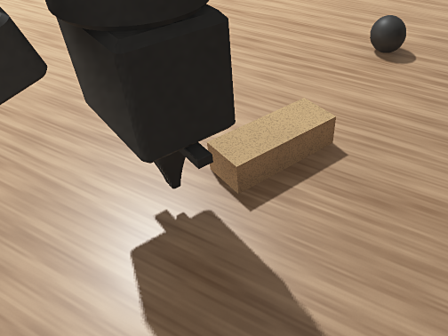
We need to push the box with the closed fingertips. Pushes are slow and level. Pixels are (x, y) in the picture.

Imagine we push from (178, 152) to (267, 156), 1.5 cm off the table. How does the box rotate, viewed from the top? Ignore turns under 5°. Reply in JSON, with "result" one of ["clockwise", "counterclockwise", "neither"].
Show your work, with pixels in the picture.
In the picture, it goes mostly right.
The center of mass is at (273, 142).
The push's line passes below the center of mass.
Pushing right, below the center of mass, turns it counterclockwise.
Answer: {"result": "counterclockwise"}
